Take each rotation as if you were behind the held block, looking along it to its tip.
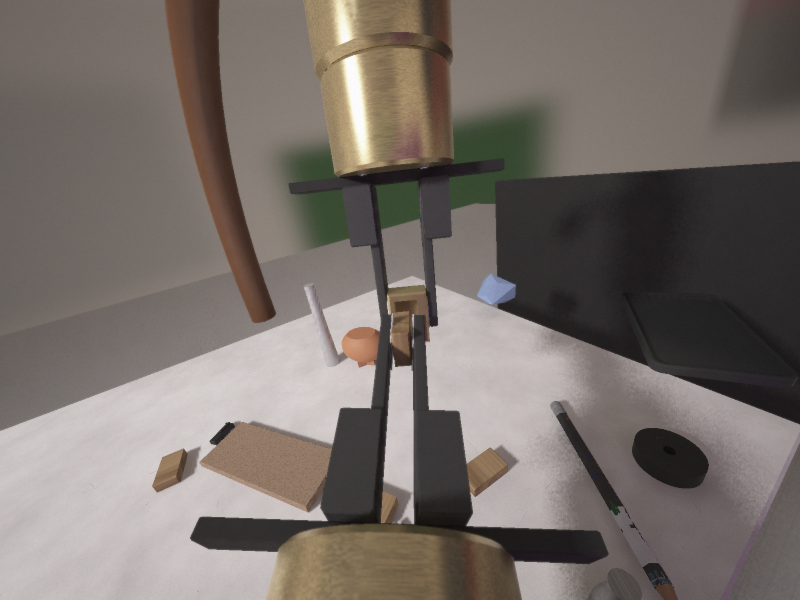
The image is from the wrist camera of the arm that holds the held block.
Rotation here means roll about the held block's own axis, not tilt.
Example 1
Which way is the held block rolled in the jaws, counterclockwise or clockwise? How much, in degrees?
6.5° counterclockwise
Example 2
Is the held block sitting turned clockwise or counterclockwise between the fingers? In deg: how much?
6.5° counterclockwise
